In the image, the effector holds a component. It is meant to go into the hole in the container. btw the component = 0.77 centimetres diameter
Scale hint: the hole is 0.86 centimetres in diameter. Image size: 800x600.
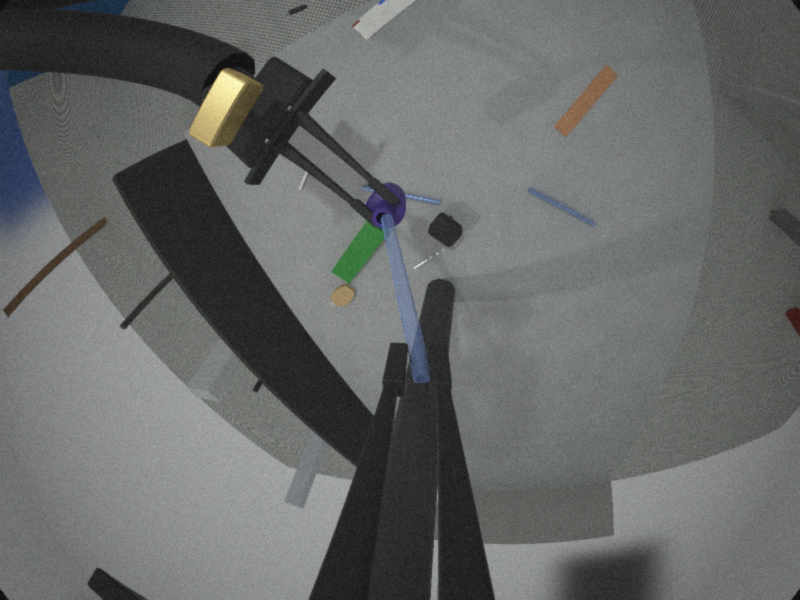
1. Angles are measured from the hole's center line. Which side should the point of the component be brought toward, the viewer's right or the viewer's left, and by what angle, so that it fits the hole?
The viewer's right, 9.7°

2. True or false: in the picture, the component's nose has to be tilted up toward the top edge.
False

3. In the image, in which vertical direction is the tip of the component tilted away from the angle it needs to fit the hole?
Up

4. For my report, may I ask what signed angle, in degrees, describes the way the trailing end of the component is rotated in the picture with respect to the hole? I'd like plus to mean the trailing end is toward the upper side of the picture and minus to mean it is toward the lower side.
-18.4°

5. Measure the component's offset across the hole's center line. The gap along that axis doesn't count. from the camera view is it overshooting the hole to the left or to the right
to the right

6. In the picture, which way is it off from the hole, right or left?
right

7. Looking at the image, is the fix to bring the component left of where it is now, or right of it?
The fix is to bring it left.
